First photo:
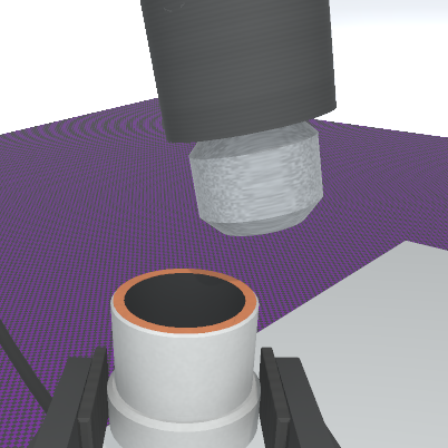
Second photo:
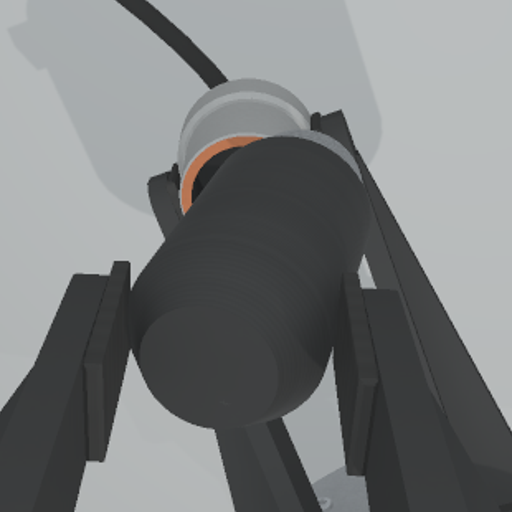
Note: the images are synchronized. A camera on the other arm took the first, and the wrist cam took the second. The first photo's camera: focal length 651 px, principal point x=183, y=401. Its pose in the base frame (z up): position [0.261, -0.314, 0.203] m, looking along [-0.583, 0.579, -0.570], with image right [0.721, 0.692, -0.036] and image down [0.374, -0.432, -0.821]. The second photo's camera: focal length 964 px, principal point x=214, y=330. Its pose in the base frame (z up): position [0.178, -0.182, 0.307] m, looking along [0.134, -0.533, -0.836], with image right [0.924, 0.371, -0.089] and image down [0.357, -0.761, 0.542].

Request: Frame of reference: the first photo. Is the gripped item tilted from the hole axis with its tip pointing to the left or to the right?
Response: Right
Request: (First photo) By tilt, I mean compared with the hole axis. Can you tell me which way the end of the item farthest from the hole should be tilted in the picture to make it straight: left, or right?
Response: Right
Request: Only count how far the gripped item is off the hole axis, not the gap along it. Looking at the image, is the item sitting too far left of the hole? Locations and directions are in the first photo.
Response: No
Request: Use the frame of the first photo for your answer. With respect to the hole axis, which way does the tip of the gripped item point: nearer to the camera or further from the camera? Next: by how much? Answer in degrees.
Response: Nearer, 6.2°
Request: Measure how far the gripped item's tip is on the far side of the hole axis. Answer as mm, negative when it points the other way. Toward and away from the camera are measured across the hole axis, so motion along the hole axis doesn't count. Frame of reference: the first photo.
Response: 5
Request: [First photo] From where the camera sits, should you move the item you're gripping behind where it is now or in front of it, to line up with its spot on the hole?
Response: In front
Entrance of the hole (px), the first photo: x=184, y=298
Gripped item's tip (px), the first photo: x=262, y=222
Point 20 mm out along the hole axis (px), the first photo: x=186, y=164
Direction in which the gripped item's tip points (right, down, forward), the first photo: [0.19, 0.86, 0.47]
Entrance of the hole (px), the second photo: x=246, y=197
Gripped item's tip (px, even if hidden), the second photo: x=306, y=180
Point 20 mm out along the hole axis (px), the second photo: x=244, y=254
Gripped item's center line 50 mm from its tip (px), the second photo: x=221, y=343
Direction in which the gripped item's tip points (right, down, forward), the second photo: [0.27, -0.49, 0.83]
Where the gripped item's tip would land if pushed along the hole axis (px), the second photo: x=303, y=154
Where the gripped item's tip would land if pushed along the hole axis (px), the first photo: x=257, y=287
